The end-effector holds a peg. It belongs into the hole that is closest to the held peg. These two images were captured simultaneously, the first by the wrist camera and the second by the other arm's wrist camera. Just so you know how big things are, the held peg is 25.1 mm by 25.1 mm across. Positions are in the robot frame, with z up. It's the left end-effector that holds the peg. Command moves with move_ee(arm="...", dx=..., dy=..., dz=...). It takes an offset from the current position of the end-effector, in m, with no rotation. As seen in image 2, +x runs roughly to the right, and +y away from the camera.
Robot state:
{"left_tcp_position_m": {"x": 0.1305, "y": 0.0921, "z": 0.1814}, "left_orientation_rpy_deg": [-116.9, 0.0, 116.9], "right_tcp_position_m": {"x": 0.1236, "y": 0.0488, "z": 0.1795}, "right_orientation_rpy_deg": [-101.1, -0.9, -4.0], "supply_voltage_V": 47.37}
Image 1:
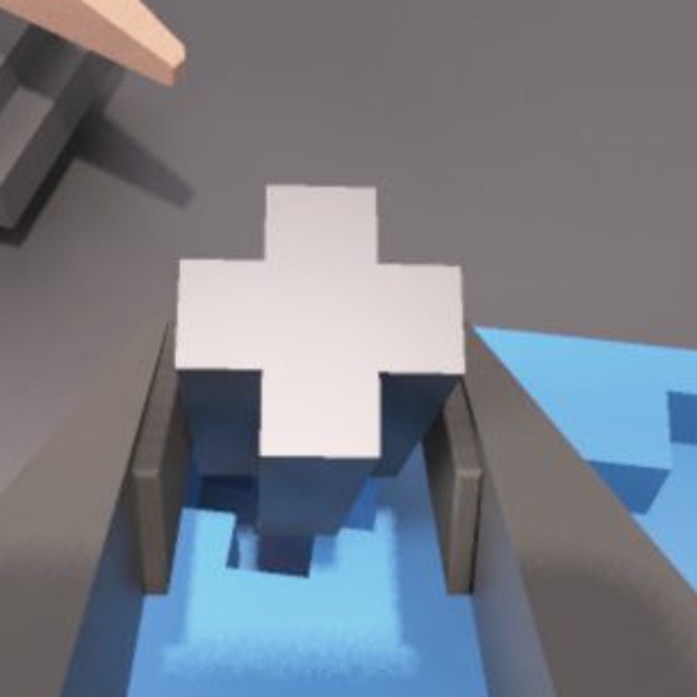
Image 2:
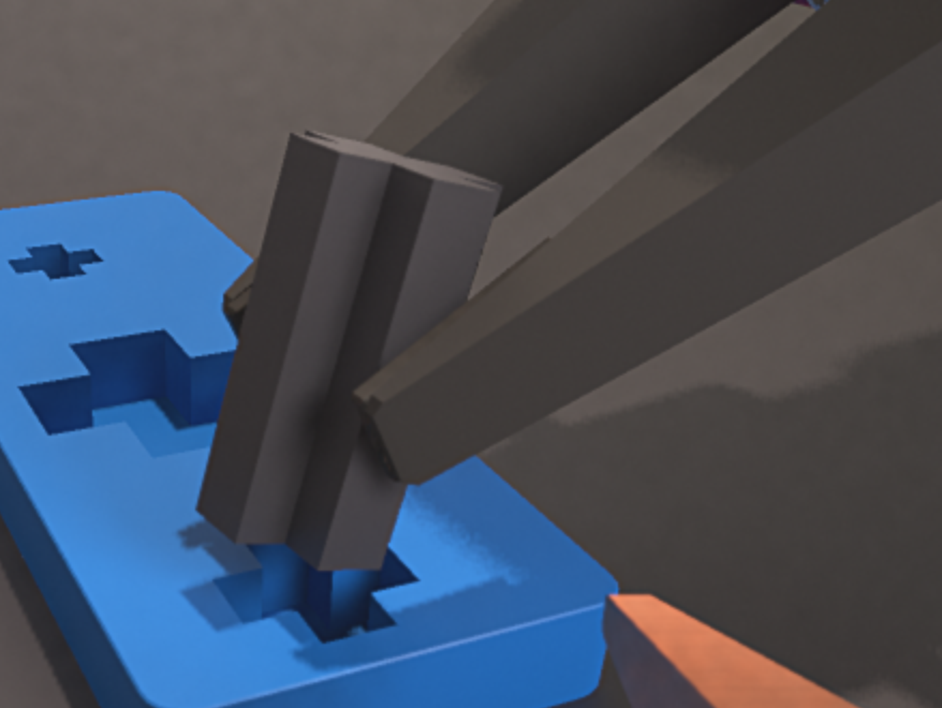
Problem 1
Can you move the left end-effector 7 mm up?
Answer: move_ee(arm="left", dx=0.0000, dy=0.0000, dz=0.0070)
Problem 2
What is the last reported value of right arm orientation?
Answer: [-101.1, -0.9, -4.0]
